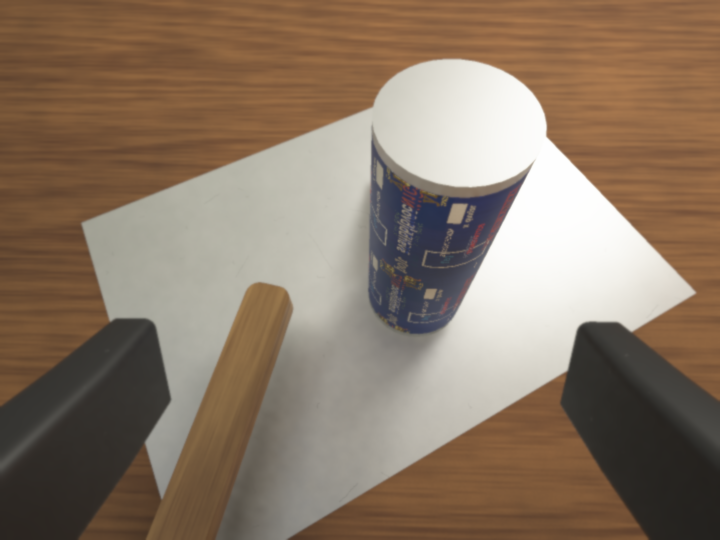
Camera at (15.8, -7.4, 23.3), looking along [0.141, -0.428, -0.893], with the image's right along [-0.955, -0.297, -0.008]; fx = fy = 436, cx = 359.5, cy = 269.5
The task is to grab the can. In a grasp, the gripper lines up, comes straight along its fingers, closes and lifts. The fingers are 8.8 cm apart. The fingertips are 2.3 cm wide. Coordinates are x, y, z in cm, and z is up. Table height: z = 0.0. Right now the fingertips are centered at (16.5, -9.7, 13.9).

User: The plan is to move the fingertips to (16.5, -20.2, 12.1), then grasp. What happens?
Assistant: It's held firmly, and lifts cleanly.

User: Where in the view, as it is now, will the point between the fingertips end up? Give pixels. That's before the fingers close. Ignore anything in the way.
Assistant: (450, 98)

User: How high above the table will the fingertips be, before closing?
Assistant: 12.1 cm

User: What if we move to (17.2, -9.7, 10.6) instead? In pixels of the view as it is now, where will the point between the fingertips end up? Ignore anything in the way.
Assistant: (340, 387)

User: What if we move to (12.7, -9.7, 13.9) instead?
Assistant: (541, 419)

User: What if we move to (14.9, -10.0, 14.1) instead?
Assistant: (441, 371)

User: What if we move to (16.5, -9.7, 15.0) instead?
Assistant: (364, 350)

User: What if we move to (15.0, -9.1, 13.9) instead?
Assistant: (425, 414)

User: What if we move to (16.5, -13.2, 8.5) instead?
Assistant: (392, 310)

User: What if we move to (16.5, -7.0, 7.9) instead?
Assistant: (339, 496)

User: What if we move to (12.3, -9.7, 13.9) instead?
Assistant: (561, 425)
